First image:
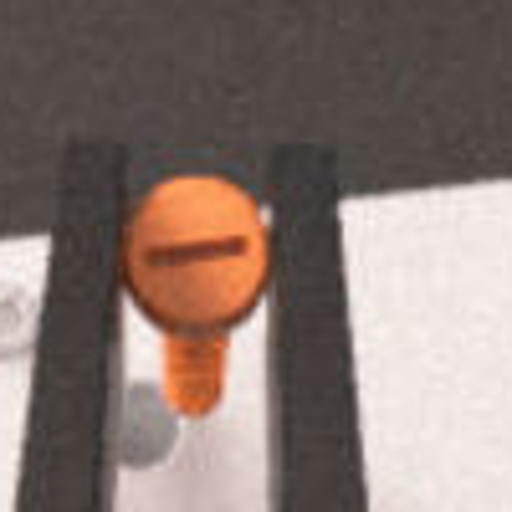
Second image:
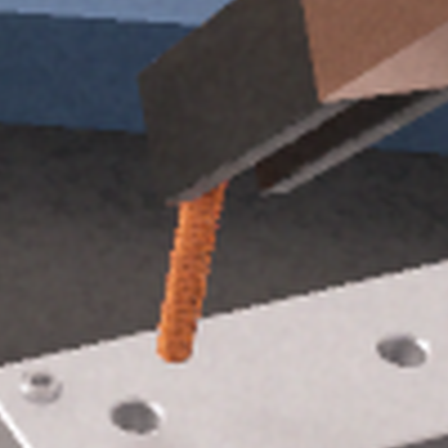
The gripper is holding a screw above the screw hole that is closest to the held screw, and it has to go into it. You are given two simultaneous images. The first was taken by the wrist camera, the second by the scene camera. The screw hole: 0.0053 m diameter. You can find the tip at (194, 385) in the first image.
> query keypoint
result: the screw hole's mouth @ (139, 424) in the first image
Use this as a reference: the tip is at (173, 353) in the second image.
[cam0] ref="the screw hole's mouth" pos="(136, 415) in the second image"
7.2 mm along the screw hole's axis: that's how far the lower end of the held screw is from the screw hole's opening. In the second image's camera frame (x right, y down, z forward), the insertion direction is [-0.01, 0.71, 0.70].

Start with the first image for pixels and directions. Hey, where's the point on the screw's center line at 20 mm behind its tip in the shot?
(195, 310)
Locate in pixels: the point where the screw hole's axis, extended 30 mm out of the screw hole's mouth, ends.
(130, 316)
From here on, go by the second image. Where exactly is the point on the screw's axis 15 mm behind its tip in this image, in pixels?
(194, 240)
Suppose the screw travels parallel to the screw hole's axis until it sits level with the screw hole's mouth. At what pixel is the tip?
(163, 405)
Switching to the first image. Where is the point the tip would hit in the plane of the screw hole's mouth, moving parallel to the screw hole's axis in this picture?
(193, 408)
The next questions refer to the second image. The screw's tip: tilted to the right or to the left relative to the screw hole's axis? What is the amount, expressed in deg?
0°
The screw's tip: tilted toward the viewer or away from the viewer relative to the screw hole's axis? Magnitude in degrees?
0°
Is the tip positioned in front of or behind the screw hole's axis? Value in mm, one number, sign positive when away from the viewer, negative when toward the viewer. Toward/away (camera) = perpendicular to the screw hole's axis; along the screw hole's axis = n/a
2
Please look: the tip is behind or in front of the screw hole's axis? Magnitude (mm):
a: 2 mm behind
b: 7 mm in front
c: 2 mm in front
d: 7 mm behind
a
